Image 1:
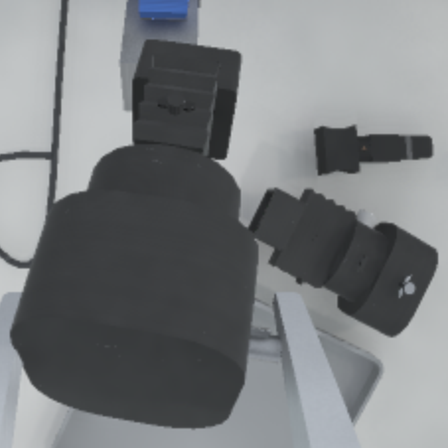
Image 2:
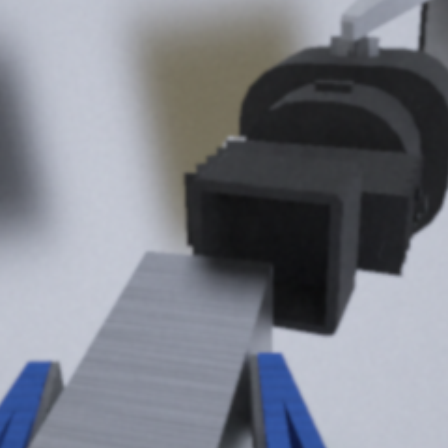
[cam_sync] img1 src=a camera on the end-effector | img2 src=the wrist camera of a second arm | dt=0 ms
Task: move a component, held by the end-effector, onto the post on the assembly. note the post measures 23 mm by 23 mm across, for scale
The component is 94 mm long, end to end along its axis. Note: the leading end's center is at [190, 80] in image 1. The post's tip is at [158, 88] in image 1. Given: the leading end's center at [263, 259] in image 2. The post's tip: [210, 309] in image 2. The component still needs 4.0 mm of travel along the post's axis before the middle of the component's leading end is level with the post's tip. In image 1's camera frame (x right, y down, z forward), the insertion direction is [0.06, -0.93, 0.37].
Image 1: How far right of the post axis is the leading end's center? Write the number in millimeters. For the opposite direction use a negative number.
9
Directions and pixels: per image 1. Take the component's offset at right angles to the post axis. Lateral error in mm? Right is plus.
9 mm
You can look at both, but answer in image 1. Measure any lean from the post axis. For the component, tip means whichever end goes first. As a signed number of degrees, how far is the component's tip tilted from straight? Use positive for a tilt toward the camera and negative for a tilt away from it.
-7°
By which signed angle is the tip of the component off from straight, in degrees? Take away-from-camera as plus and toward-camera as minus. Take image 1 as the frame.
+7°
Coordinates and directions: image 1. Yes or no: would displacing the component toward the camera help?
No
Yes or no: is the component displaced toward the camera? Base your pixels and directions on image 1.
Yes
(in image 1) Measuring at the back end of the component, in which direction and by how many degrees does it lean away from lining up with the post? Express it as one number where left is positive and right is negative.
+7°
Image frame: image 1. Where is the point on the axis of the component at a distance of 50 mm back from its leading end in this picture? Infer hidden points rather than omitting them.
[162, 214]
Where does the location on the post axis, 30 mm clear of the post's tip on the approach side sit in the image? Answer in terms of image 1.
[153, 168]
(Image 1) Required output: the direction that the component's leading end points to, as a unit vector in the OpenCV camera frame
[0.18, -0.86, 0.48]
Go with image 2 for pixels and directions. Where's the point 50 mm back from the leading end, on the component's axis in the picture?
[325, 172]
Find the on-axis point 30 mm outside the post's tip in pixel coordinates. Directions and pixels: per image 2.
[243, 228]
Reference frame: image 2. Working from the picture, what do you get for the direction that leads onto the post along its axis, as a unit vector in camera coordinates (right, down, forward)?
[-0.25, 0.48, -0.84]
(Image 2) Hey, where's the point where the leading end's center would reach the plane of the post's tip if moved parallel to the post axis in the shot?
[259, 271]
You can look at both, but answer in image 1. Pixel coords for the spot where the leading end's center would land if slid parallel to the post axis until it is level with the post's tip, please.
[190, 70]
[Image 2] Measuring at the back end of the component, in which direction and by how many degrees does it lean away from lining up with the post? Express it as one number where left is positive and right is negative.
-9°
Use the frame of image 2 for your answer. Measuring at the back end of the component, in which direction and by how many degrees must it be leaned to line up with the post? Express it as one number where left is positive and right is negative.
+9°
